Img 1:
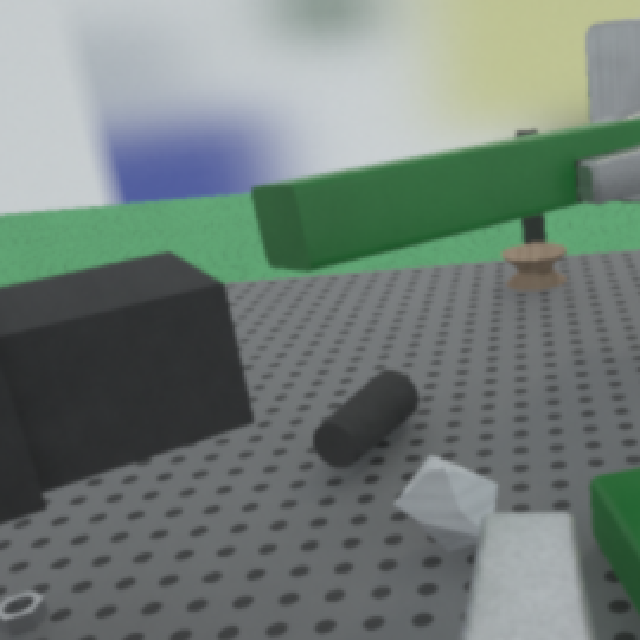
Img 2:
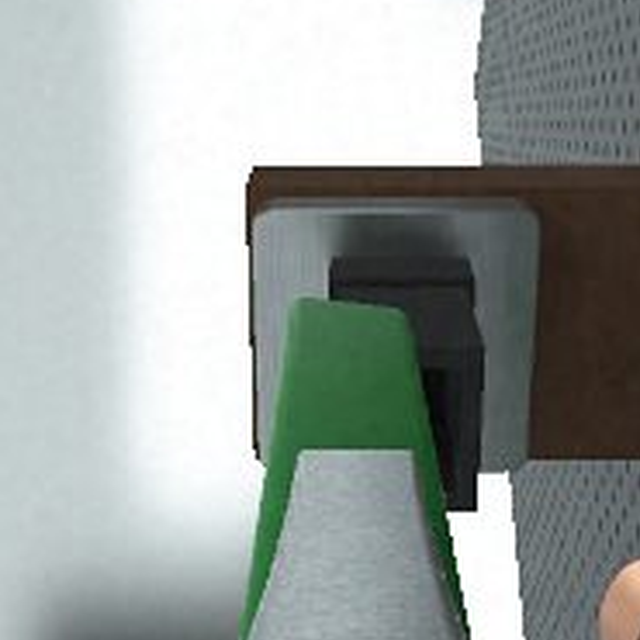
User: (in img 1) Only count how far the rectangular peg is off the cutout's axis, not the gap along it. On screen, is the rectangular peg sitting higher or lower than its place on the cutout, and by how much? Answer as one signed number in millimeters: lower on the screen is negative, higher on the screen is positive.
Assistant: +17 mm
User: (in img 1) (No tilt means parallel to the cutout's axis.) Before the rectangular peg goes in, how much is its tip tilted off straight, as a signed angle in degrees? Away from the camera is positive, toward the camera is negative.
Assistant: -2°
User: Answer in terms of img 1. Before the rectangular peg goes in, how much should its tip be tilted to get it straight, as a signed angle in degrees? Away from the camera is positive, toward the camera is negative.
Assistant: +2°
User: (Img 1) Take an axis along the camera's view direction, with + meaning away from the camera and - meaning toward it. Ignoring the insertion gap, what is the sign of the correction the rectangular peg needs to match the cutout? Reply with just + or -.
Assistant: -
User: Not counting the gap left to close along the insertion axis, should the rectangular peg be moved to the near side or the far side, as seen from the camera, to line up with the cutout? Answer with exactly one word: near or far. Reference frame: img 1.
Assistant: near
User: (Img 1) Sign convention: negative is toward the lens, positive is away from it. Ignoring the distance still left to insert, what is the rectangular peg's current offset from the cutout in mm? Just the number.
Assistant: 17
